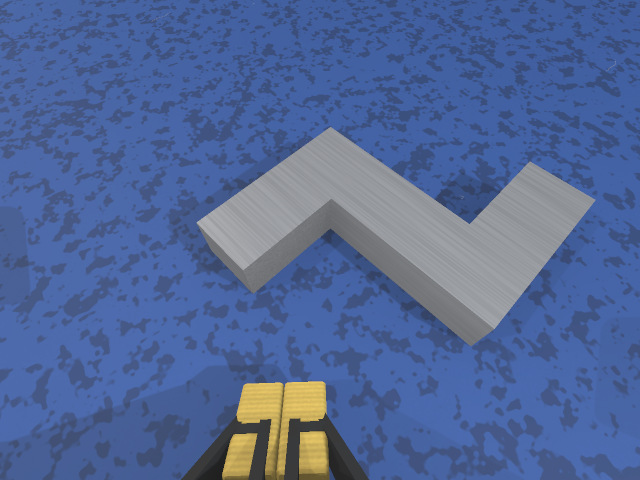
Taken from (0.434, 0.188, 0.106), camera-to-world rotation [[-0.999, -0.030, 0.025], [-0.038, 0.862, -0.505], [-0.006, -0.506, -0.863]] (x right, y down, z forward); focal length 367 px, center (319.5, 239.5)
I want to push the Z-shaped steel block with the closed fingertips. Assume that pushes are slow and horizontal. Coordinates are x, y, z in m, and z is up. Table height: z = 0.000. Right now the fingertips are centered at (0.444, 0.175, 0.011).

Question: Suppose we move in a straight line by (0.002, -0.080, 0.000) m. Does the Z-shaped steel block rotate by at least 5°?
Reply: Yes.
